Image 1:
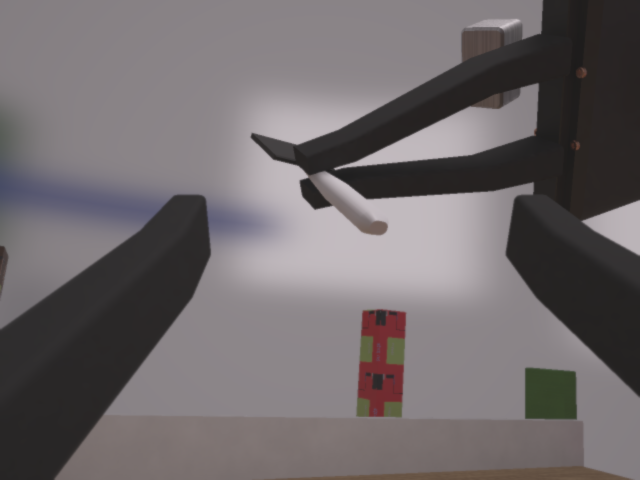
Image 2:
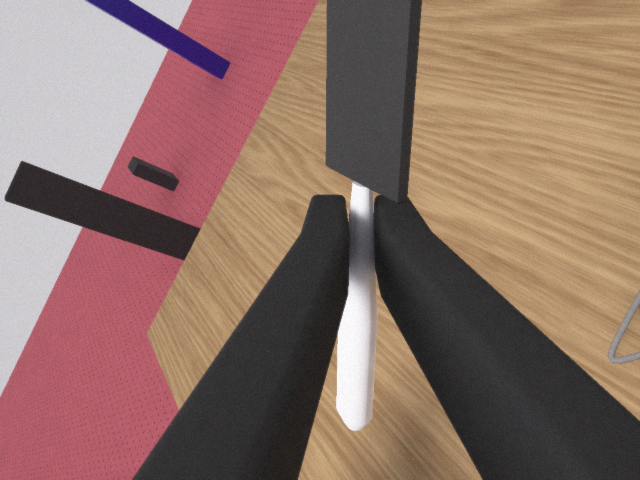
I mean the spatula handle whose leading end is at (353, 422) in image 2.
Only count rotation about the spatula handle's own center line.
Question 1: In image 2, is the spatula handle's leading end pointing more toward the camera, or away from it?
Away
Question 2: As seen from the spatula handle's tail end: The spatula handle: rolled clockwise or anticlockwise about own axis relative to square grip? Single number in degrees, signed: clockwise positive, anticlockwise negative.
-28.9
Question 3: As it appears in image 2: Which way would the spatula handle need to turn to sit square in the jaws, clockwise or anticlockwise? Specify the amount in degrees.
Clockwise, 28.9°
